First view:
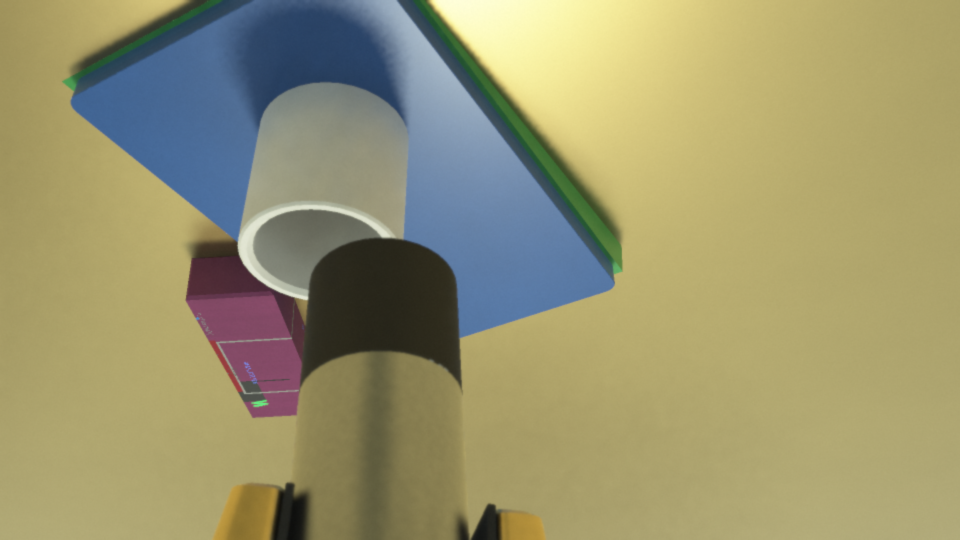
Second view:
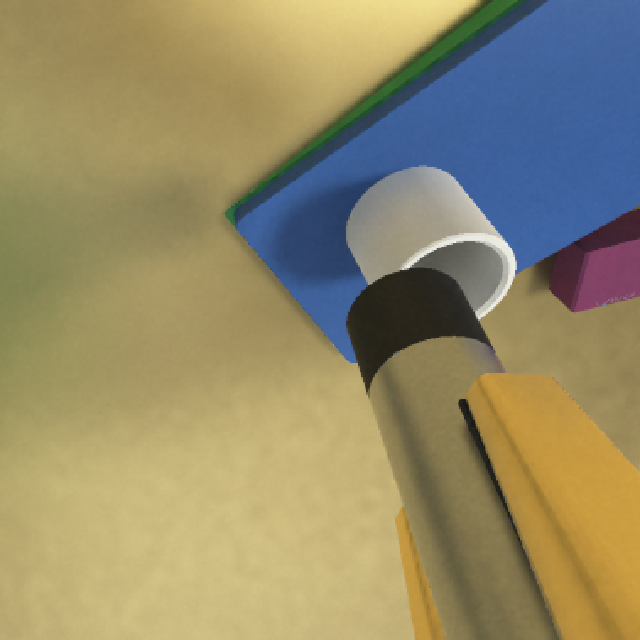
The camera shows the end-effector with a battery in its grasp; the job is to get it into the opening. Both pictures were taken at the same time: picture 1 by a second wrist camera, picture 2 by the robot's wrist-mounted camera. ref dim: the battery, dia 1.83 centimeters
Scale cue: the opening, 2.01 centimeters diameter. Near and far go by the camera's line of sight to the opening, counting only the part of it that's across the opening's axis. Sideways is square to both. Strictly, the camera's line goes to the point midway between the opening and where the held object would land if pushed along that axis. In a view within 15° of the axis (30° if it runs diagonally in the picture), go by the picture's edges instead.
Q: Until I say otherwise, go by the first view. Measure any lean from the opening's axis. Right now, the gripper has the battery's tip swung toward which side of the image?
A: Left

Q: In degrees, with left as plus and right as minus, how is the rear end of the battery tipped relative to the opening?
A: -2°

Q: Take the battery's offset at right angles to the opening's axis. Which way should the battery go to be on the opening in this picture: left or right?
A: left

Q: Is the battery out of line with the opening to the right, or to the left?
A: right

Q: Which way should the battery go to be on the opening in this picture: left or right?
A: left

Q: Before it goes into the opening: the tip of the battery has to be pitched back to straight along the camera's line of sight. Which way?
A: Toward the lens

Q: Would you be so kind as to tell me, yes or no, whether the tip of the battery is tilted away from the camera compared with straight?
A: Yes

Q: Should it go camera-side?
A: No.
